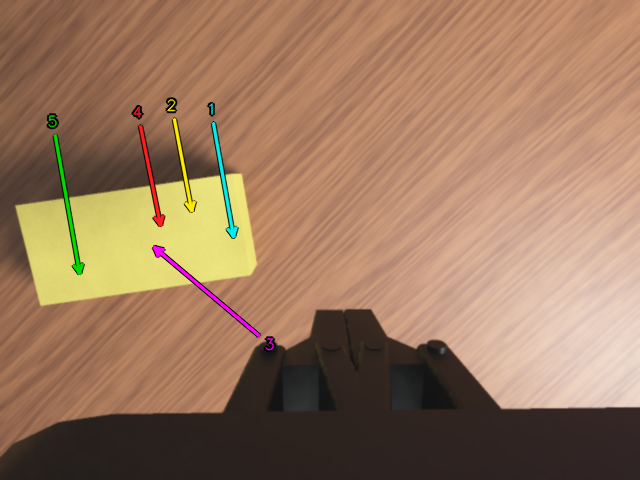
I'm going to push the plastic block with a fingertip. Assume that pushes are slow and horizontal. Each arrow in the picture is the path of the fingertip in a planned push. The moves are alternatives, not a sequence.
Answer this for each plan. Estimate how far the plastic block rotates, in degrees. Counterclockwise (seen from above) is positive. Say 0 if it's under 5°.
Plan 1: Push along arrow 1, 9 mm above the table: -40
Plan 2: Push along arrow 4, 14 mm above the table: -8
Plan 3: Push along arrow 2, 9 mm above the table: -24
